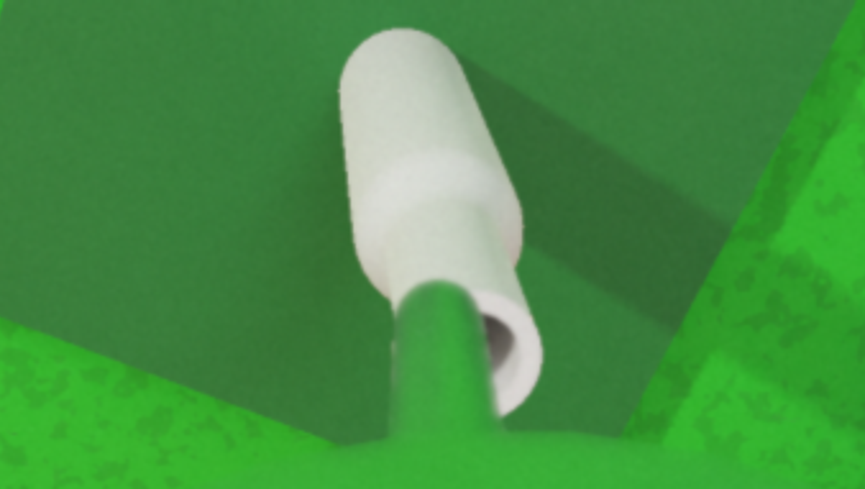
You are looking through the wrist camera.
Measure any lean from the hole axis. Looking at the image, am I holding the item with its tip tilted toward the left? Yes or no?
No
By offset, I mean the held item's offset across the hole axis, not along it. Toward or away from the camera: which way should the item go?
Away from the camera
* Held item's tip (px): (438, 321)
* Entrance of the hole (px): (471, 358)
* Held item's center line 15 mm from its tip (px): (444, 405)
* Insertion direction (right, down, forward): [-0.12, -0.51, 0.85]
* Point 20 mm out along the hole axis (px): (495, 448)
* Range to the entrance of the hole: 14.6 cm
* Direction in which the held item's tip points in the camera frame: [-0.07, -0.52, 0.85]
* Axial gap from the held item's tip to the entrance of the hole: 30.2 mm
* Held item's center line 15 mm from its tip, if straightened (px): (457, 404)
